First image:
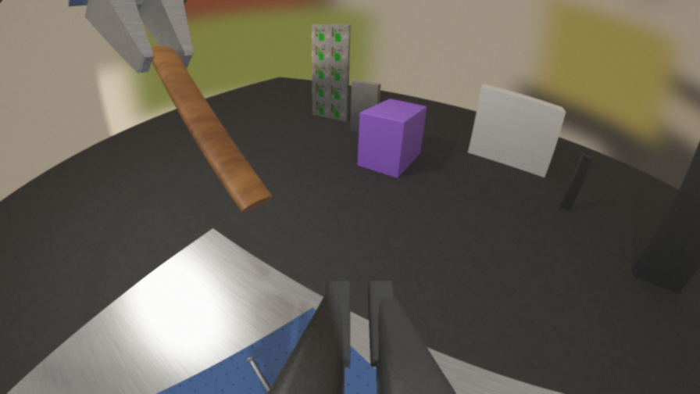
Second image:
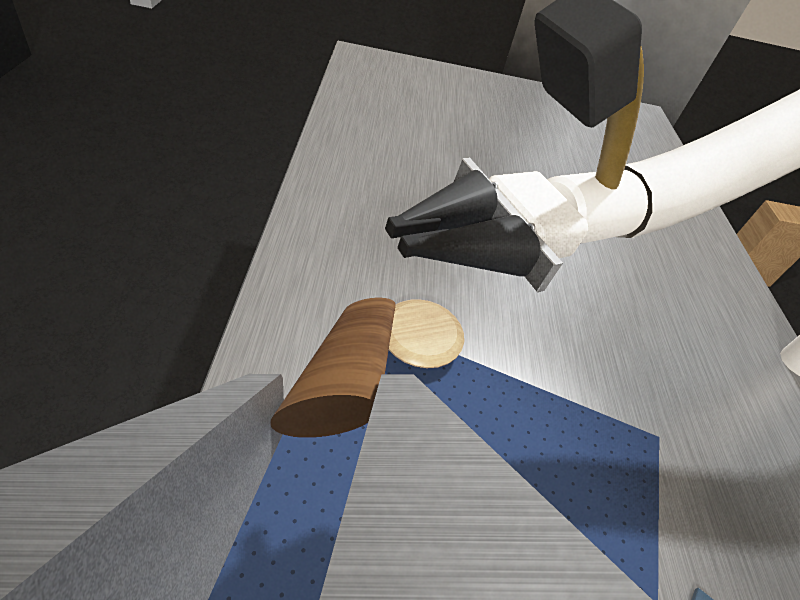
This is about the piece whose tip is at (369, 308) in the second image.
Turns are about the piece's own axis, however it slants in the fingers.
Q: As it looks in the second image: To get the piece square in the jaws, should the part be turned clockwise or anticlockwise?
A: clockwise
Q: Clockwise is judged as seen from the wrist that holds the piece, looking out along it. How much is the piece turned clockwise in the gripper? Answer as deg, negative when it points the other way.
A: -9
